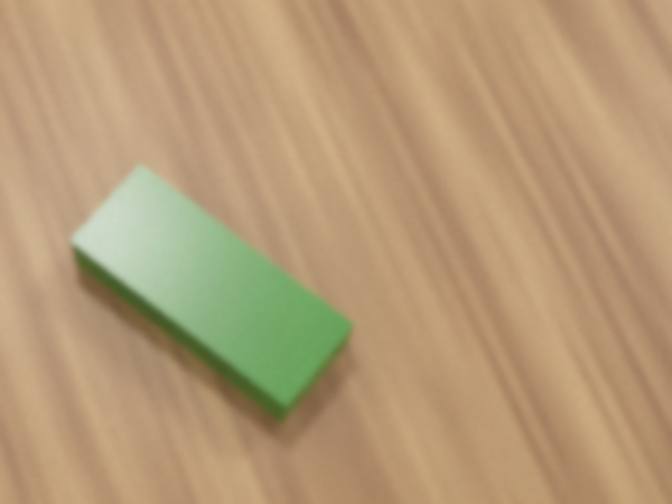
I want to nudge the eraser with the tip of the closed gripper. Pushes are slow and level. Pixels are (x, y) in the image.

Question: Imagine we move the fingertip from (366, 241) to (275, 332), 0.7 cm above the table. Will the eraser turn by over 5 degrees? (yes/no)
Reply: yes
